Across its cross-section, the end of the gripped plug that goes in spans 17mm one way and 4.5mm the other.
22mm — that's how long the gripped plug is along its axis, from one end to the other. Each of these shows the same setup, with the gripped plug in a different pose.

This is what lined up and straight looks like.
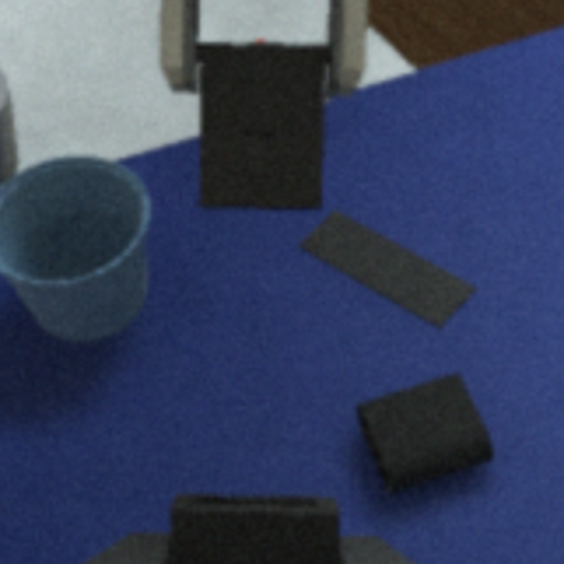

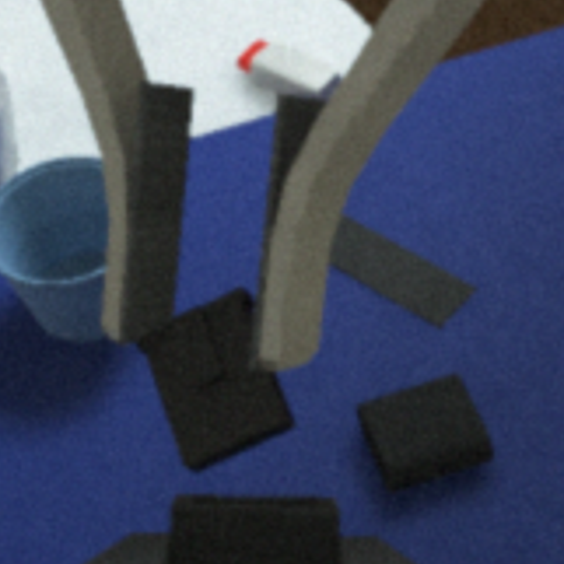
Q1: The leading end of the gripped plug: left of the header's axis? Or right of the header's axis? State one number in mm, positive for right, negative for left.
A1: -2

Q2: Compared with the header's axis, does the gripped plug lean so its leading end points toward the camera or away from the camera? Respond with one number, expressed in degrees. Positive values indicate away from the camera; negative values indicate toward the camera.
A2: -27

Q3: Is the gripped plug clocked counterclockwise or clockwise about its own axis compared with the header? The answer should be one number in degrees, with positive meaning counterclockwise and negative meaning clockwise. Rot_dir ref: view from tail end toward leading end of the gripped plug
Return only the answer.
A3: -18

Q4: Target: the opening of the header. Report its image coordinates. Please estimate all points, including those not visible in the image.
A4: (255, 501)

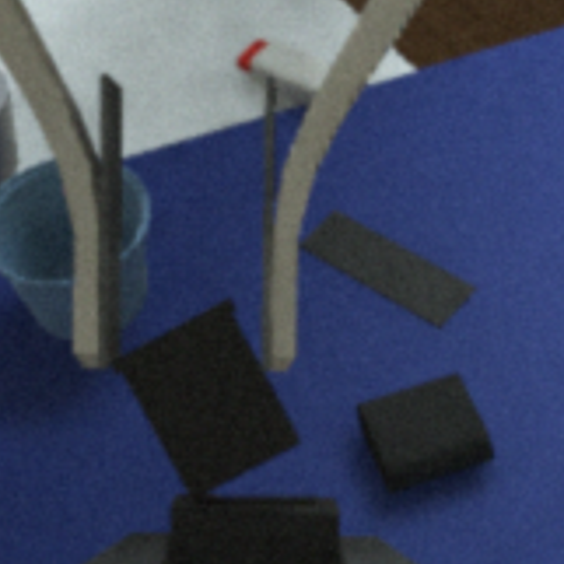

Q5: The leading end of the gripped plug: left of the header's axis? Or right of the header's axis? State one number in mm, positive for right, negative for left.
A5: -1

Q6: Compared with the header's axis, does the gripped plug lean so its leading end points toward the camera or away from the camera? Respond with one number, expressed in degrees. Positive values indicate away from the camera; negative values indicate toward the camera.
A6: 0

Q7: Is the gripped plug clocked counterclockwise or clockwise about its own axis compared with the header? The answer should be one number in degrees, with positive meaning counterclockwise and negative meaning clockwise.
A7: -1

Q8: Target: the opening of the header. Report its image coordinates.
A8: (255, 501)

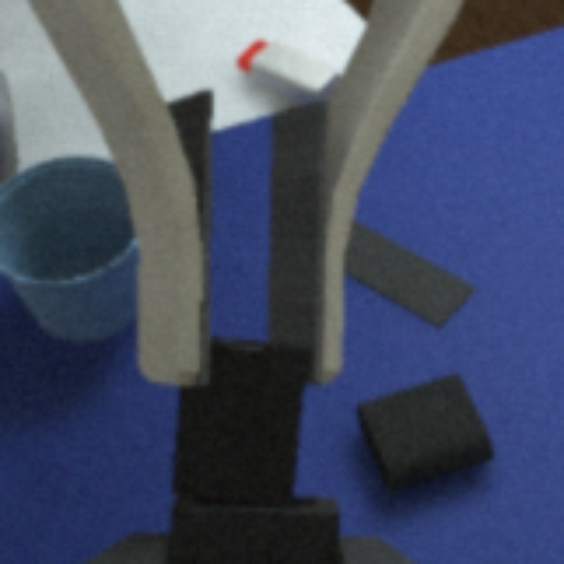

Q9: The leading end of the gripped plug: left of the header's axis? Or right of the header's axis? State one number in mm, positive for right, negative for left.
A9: -3

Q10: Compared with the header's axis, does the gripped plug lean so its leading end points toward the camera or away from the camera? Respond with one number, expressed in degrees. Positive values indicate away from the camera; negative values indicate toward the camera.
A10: 6

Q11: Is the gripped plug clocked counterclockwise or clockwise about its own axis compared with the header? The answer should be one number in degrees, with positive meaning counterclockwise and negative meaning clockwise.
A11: -4

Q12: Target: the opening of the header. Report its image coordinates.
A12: (255, 501)

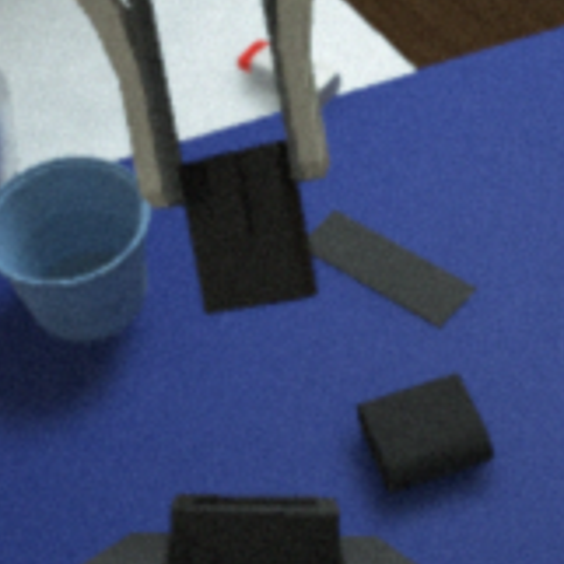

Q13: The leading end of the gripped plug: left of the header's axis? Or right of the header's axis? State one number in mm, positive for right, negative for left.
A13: 0

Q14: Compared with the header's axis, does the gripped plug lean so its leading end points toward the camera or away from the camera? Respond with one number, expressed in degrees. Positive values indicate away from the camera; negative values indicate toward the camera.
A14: 1

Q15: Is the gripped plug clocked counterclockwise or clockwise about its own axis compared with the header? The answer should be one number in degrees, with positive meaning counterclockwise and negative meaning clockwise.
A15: -32

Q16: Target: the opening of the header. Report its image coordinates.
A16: (255, 501)

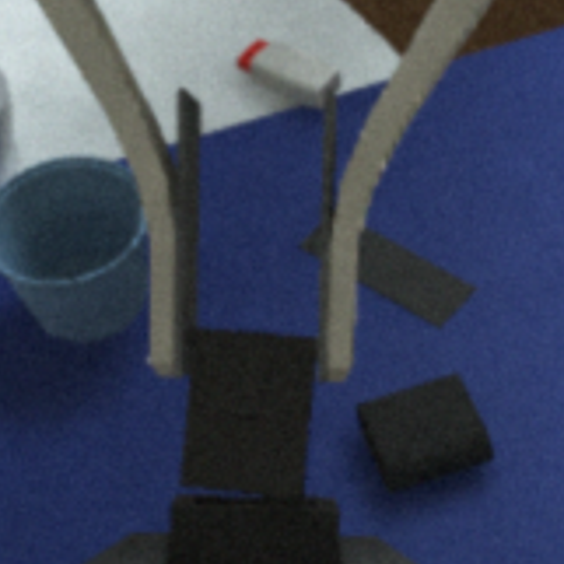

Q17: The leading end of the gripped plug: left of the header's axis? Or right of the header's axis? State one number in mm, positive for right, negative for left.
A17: -2

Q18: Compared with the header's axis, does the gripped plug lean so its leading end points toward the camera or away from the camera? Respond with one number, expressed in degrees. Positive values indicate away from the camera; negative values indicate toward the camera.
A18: -10

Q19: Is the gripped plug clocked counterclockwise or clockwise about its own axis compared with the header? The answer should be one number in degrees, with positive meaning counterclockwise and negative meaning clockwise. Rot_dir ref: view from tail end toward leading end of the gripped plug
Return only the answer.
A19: -5

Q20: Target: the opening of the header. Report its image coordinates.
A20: (255, 501)

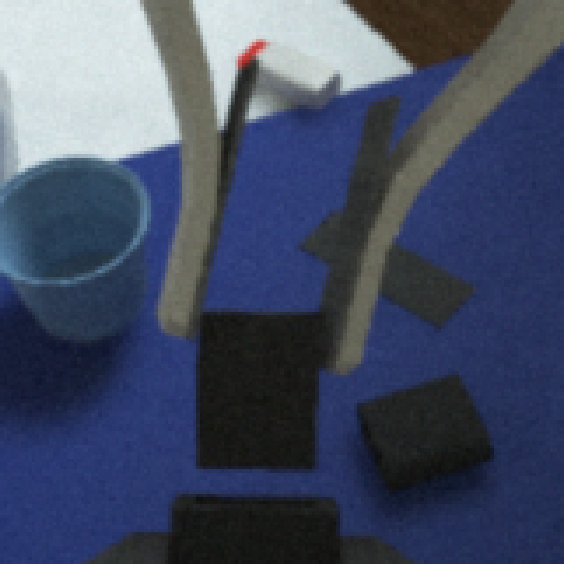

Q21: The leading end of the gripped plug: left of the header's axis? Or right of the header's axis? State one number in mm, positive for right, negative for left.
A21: 0

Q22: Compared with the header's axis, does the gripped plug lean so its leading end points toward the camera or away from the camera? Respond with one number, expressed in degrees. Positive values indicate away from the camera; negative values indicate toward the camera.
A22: 0

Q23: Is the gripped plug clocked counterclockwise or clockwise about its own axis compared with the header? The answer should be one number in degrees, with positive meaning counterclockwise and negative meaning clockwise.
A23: 0

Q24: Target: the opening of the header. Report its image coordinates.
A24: (255, 501)

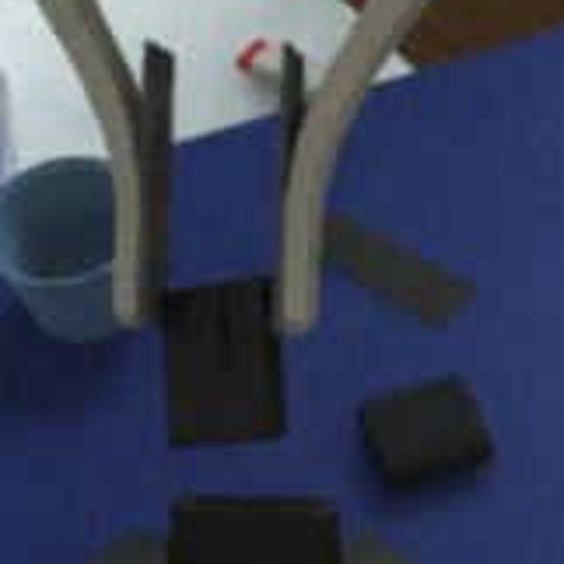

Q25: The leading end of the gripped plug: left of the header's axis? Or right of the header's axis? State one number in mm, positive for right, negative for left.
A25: -4

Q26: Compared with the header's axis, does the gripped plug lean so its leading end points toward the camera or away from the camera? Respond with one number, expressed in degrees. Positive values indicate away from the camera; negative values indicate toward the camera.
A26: -10

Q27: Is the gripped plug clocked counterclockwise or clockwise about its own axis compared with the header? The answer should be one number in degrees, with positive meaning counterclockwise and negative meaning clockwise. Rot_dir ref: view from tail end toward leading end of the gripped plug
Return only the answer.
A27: -30

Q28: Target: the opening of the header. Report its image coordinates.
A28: (255, 501)
